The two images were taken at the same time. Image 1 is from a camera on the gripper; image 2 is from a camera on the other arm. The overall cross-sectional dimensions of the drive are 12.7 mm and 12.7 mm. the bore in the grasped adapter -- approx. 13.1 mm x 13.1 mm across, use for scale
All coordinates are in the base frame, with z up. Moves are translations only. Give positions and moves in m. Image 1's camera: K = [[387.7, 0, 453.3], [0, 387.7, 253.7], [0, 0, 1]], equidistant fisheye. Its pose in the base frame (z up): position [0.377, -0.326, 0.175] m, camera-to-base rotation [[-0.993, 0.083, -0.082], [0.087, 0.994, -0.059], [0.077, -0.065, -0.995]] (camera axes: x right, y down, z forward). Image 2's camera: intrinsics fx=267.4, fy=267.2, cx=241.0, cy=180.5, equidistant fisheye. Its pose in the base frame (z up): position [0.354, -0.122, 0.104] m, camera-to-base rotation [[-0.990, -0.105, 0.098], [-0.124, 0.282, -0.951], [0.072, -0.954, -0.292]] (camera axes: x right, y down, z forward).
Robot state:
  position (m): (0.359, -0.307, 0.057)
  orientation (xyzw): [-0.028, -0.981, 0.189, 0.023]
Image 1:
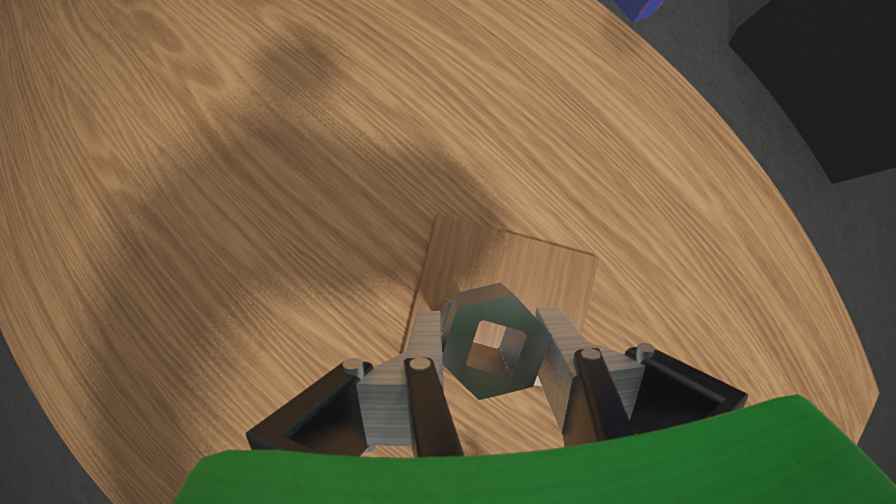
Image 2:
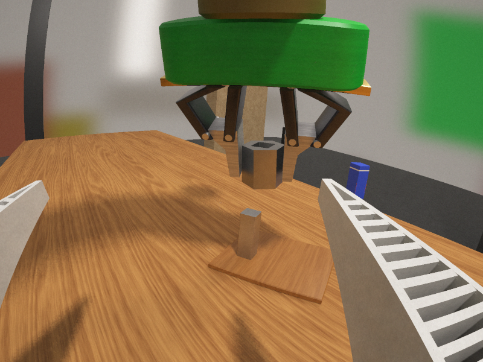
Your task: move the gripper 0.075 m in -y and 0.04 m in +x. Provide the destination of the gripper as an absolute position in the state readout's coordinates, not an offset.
(0.399, -0.382, 0.057)
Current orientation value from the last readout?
[-0.028, -0.981, 0.189, 0.023]
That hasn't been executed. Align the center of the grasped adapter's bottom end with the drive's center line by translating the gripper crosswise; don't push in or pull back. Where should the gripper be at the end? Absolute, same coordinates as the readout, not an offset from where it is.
(0.365, -0.307, 0.057)
